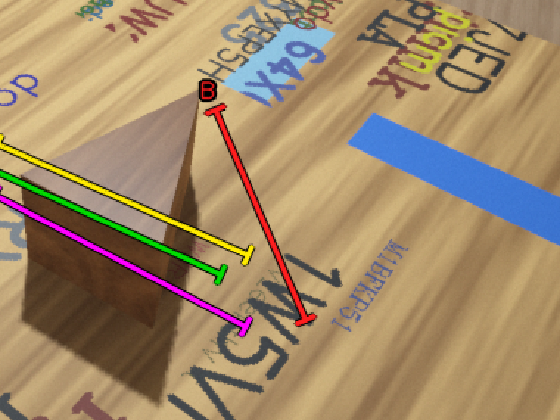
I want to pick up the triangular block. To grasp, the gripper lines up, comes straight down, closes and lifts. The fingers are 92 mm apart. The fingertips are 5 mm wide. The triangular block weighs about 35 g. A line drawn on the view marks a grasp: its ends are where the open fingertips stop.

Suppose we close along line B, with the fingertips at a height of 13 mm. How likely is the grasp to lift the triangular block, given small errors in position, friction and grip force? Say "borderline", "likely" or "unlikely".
unlikely
